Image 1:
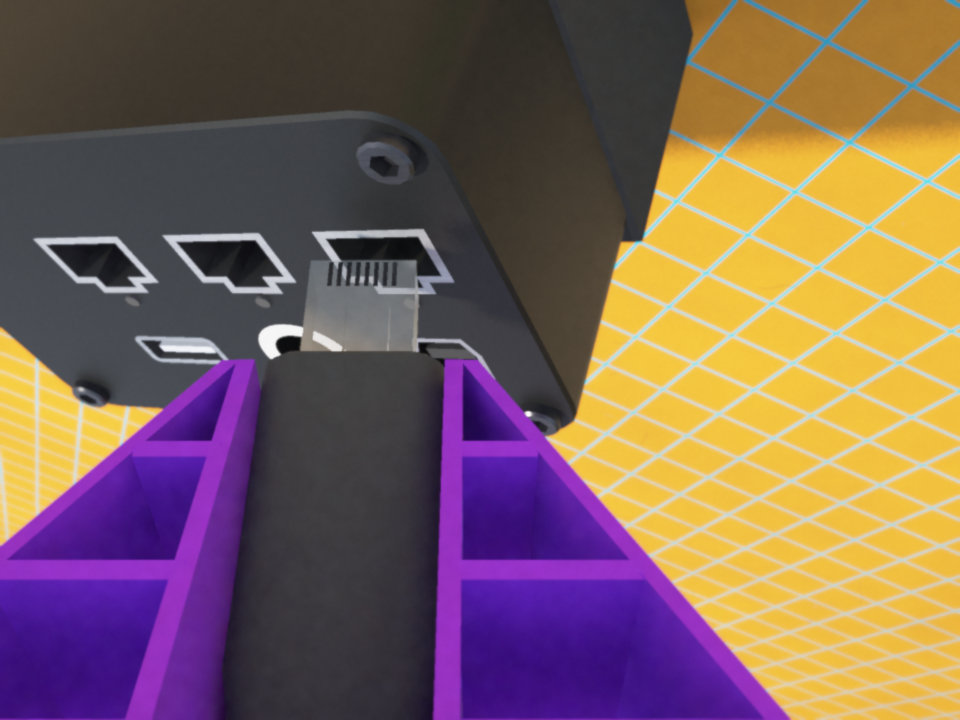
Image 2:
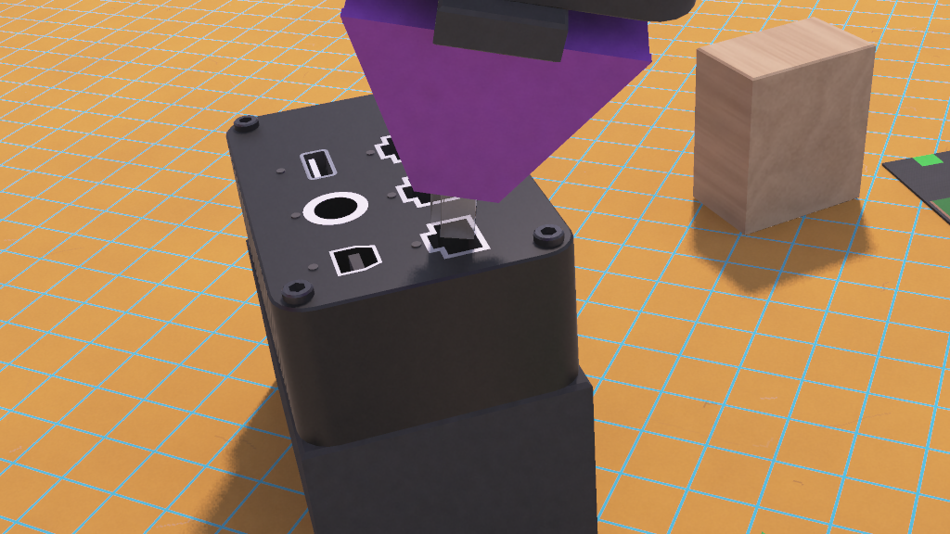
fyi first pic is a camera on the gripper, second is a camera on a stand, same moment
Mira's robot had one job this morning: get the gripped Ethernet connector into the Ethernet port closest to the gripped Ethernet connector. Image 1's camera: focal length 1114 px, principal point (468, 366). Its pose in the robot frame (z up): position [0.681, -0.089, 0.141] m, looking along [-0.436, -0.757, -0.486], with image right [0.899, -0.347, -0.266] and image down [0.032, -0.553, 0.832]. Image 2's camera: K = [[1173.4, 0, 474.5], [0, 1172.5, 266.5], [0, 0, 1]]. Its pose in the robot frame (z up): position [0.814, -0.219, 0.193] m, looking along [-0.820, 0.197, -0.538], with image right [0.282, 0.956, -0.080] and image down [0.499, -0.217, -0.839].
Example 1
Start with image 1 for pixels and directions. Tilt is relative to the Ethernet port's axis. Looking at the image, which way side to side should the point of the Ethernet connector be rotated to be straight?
Right
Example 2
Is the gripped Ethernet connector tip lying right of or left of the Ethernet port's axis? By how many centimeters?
Left, 0.10 cm
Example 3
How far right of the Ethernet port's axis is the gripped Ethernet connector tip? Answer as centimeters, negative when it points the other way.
-0.10
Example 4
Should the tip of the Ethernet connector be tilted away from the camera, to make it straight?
No
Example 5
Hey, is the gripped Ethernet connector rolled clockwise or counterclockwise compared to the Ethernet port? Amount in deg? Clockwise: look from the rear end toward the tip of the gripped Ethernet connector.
Clockwise, 20 degrees
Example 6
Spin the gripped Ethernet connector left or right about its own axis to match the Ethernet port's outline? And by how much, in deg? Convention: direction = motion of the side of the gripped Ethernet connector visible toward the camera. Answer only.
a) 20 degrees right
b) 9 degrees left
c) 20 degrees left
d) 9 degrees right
c
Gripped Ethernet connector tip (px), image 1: (365, 279)
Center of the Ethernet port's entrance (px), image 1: (383, 257)
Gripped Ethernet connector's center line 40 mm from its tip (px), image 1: (341, 608)
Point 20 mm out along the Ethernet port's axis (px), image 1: (326, 405)
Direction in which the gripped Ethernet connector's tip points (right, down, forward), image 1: [0.00, -0.79, 0.61]
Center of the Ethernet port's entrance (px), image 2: (457, 236)
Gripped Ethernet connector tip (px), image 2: (459, 217)
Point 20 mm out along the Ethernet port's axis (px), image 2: (448, 147)
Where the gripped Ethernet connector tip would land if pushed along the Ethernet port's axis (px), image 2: (460, 234)
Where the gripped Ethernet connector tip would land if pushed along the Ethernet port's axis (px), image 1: (376, 252)
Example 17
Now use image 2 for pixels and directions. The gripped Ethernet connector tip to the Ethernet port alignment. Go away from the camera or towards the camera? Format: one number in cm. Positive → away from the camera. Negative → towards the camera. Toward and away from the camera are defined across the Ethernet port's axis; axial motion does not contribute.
-0.08
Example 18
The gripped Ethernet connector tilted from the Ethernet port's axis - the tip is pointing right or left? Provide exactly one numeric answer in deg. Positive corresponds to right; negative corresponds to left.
-5
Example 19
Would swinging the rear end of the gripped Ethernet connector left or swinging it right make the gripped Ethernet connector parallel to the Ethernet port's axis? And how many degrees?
Left, 5 degrees
